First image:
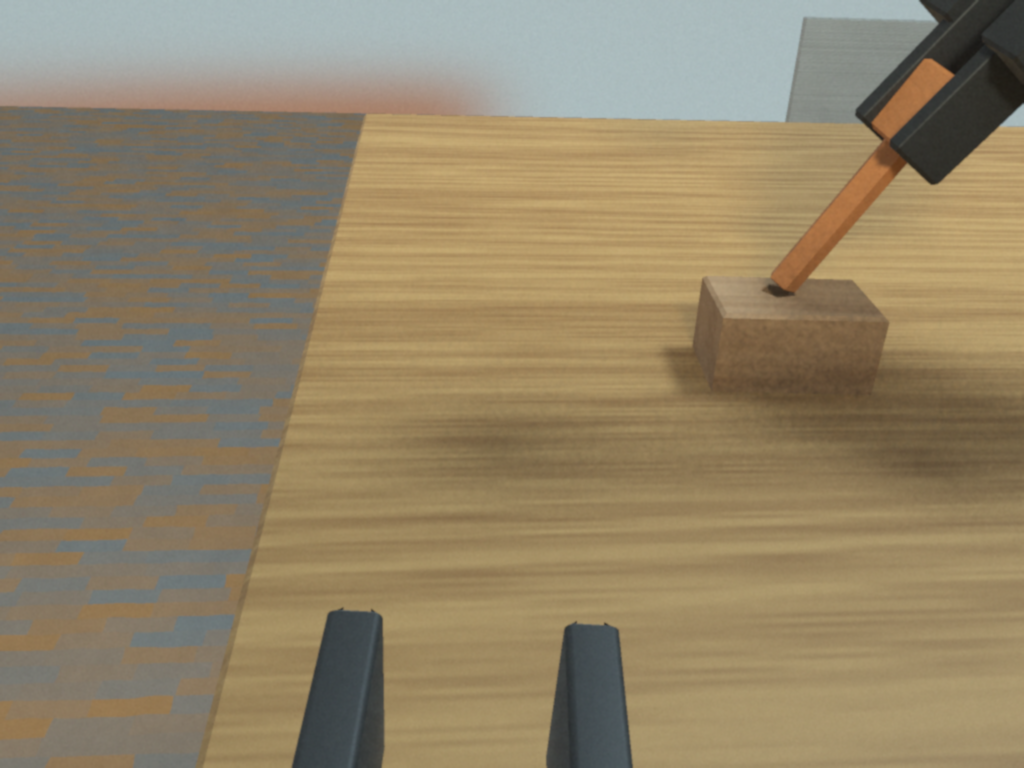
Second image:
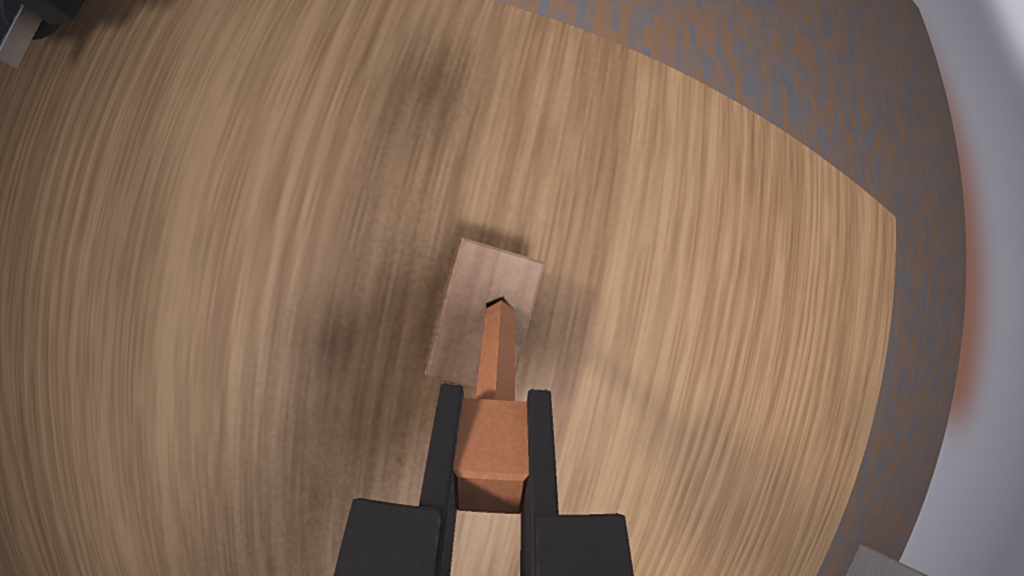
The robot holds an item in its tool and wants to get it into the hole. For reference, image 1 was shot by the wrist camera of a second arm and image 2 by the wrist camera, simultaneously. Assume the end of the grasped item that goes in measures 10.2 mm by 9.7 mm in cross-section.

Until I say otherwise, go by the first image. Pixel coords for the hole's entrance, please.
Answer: [778, 290]
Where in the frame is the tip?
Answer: [781, 283]
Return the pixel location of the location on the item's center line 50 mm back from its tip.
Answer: [889, 156]
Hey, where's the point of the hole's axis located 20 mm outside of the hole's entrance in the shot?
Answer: [789, 232]
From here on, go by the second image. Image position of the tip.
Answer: [500, 313]
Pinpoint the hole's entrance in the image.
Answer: [499, 311]
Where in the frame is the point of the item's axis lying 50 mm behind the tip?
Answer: [494, 409]
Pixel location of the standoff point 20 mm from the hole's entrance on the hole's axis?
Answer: [511, 315]
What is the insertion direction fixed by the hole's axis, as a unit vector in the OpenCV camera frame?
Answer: [-0.22, 0.00, 0.98]
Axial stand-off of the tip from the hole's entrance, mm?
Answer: 3 mm
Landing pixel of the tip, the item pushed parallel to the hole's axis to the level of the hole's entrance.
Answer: [499, 312]
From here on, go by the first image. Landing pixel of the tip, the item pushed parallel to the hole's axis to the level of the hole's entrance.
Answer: [779, 290]
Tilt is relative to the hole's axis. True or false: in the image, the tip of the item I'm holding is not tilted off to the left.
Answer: False
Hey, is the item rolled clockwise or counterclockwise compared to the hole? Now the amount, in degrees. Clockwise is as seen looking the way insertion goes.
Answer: counterclockwise, 14°
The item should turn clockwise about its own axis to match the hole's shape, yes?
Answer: yes
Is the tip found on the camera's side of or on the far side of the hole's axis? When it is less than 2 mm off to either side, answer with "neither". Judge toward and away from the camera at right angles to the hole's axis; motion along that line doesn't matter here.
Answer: neither
